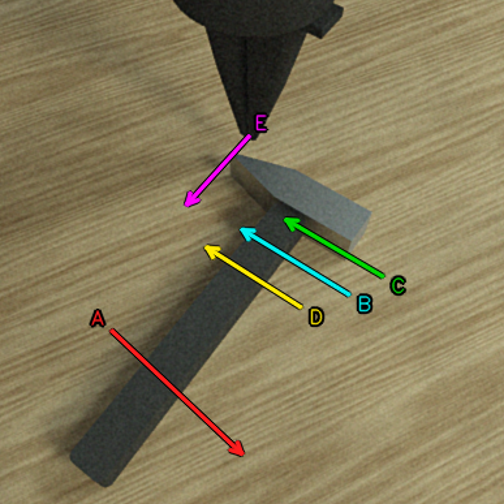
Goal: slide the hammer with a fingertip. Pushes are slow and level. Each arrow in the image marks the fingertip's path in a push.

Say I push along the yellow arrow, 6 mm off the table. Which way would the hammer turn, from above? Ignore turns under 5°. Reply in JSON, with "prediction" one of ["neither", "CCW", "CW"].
{"prediction": "CW"}
